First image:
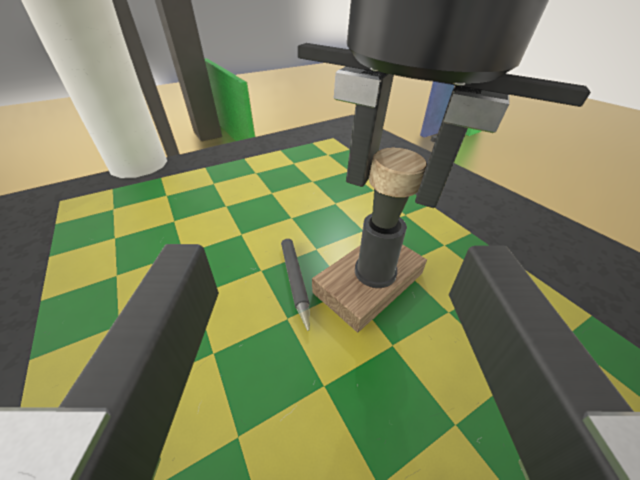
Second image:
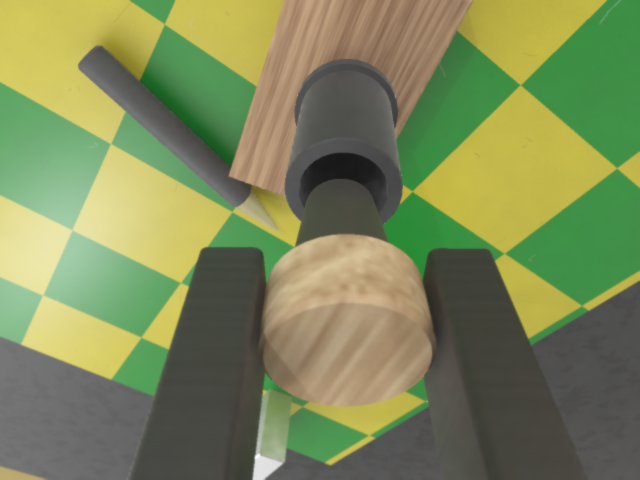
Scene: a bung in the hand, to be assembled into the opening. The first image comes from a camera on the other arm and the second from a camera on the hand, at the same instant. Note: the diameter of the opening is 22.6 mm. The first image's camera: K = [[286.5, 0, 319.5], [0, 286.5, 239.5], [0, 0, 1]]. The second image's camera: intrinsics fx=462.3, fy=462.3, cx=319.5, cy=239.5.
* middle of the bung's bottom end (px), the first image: (384, 220)
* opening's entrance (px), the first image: (384, 223)
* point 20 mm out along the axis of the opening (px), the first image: (389, 199)
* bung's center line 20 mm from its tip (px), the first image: (390, 195)
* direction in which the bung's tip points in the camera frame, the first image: [-0.05, 0.73, 0.69]
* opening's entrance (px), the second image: (343, 192)
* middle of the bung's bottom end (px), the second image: (339, 208)
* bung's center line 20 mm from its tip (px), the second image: (342, 262)
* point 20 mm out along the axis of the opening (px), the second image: (341, 242)
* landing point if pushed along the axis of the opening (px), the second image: (340, 198)
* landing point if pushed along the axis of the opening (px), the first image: (383, 225)
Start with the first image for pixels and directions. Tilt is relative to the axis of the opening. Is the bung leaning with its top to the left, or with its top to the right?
Top to the right
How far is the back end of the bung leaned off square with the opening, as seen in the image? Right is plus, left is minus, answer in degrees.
3°
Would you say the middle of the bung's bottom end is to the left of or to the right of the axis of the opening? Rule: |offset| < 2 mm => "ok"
ok
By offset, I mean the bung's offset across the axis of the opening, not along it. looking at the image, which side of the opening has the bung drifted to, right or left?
left
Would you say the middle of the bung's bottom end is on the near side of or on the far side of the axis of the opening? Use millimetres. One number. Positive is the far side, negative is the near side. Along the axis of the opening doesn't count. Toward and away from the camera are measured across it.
-1.7
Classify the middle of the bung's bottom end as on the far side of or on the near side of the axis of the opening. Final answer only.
near side
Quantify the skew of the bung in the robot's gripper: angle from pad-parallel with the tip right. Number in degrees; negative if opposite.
0
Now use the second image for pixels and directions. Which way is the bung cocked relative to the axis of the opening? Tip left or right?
left
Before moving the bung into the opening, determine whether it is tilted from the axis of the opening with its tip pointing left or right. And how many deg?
3° left
